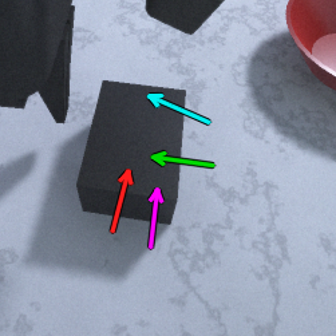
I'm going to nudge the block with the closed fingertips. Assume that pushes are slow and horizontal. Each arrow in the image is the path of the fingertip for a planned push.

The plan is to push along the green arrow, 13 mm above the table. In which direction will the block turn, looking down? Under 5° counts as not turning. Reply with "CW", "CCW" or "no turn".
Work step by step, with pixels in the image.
The push goes from [212, 165] to [153, 157].
In the image, it goes mostly left.
The center of mass is at [135, 149]. Projected to the push's height, it's at [135, 154].
The push's line passes through the center of mass.
Pushing left, through the center of mass, slides it with almost no turn.
Answer: no turn
